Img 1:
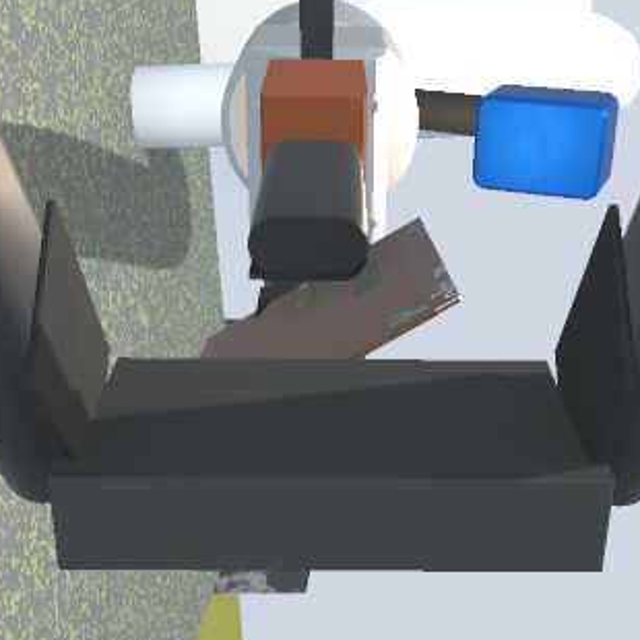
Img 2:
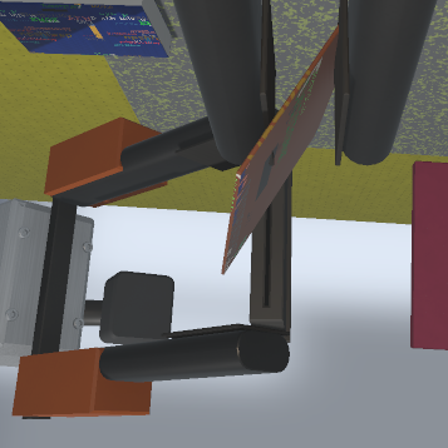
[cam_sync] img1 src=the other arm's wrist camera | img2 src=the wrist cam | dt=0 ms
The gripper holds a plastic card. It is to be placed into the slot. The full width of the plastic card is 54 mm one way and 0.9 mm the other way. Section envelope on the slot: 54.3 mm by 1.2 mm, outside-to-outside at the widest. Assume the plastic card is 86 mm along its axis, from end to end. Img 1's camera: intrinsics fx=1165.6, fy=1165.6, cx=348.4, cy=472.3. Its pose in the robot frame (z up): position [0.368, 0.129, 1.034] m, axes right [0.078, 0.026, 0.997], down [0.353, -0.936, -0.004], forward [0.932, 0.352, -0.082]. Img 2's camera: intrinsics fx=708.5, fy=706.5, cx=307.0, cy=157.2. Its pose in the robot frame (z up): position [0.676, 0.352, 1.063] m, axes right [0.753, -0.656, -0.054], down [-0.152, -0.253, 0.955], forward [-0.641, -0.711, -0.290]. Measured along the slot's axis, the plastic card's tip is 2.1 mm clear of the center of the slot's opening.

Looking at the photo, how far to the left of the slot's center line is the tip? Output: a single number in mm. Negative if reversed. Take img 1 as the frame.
+4.4

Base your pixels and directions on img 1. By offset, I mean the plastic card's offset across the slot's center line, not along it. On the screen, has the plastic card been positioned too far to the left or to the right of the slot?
It has been positioned too far to the left.

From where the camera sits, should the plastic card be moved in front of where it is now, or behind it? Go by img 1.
in front

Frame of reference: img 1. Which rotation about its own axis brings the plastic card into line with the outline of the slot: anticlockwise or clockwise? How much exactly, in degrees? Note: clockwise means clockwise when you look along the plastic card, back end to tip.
Anticlockwise, 30.4 degrees

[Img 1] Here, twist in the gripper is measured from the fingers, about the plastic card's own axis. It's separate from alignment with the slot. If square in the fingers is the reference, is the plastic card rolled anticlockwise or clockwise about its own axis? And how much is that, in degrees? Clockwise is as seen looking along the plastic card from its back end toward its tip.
Clockwise, 30.4 degrees

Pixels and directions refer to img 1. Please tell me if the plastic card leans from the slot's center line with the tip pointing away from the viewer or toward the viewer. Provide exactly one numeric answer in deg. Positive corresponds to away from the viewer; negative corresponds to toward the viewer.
-8.1

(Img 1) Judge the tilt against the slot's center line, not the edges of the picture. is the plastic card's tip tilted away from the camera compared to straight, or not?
no

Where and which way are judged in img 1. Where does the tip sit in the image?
(303, 387)

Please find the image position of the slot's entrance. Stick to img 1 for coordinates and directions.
(332, 388)

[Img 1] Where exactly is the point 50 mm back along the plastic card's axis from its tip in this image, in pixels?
(309, 315)

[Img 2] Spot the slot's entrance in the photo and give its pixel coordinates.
(268, 216)

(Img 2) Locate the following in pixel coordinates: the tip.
(270, 200)

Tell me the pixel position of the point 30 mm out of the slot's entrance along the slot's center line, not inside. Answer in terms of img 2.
(263, 183)

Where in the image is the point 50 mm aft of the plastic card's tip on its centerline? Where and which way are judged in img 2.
(291, 136)

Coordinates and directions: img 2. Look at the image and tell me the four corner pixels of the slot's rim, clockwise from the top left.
(268, 137), (271, 137), (268, 302), (264, 302)

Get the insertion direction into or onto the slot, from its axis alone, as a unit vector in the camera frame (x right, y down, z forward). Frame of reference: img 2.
[0.00, 0.37, 0.93]

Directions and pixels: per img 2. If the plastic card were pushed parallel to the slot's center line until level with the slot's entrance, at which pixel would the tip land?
(271, 202)

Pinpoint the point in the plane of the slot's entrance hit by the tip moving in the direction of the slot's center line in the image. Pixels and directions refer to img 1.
(302, 393)

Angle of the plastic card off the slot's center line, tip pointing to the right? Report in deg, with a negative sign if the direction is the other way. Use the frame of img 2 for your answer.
-8.0
